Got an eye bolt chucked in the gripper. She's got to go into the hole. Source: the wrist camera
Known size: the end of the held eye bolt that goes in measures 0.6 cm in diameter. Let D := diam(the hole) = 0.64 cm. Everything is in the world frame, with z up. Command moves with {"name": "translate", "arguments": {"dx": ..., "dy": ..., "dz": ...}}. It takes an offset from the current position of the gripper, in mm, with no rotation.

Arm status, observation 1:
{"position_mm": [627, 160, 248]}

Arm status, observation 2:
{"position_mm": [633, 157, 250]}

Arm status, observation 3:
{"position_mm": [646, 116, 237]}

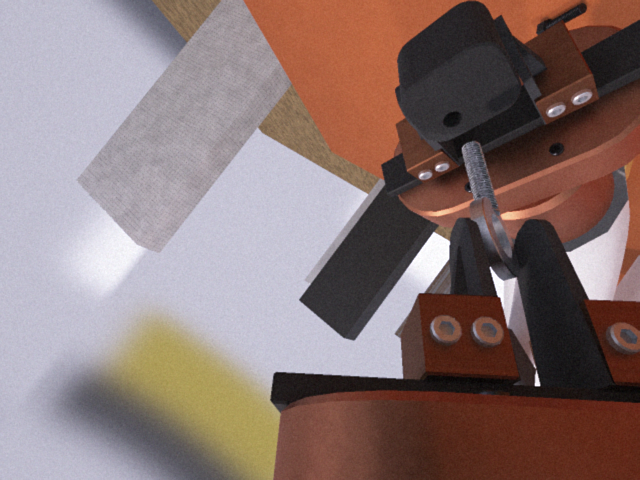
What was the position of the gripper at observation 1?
[627, 160, 248]
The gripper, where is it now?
[646, 116, 237]
